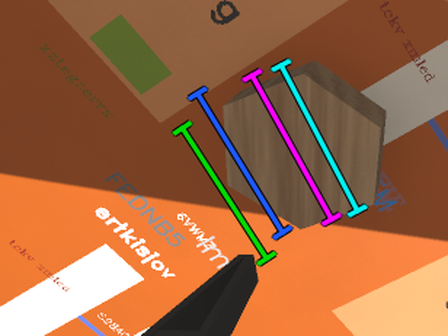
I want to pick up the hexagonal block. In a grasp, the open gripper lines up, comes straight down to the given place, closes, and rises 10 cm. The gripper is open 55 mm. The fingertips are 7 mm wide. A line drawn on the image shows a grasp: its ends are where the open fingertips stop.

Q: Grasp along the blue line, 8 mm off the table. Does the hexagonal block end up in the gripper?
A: No.
